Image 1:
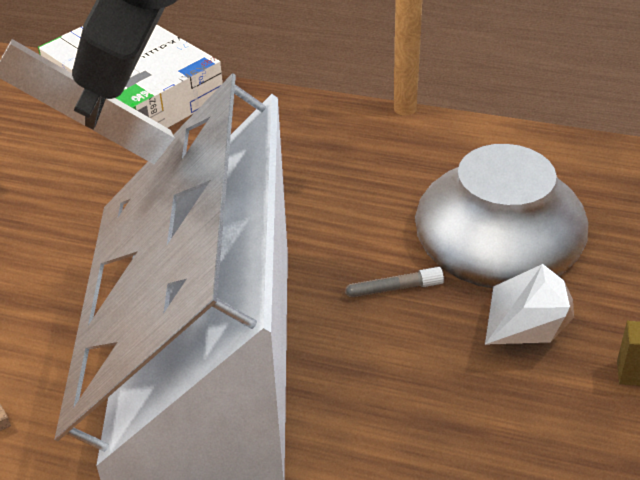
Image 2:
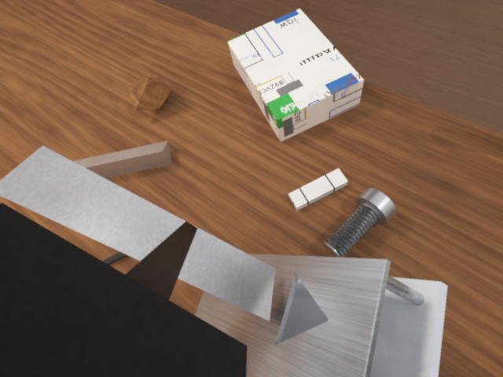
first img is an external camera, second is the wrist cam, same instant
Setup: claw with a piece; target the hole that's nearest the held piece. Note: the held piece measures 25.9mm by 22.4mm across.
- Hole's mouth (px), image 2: [298, 311]
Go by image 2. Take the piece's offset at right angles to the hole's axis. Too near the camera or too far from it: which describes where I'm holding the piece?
Too far from it.
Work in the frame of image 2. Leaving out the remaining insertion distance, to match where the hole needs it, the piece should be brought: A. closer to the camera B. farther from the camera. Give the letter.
A
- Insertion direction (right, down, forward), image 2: [0.79, 0.47, 0.39]
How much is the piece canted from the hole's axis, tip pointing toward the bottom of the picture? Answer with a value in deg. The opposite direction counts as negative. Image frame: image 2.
+3
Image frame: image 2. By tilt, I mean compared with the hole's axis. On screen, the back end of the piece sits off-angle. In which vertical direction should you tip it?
Down
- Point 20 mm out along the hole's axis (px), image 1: [166, 117]
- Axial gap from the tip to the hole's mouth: 8 mm
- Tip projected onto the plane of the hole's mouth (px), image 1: [176, 150]
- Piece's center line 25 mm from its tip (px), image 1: [131, 124]
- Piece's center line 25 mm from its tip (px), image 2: [216, 276]
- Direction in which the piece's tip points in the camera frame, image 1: [0.81, 0.46, 0.35]
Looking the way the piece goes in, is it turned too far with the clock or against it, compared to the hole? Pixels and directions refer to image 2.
With it
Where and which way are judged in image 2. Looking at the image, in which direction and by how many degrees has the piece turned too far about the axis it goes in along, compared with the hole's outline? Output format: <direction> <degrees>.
clockwise 32
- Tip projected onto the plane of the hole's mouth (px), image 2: [276, 304]
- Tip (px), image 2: [263, 299]
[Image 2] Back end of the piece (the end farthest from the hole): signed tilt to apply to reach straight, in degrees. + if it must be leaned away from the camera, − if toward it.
-6°
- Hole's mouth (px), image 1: [192, 134]
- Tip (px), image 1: [166, 144]
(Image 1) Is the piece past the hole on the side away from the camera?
Yes
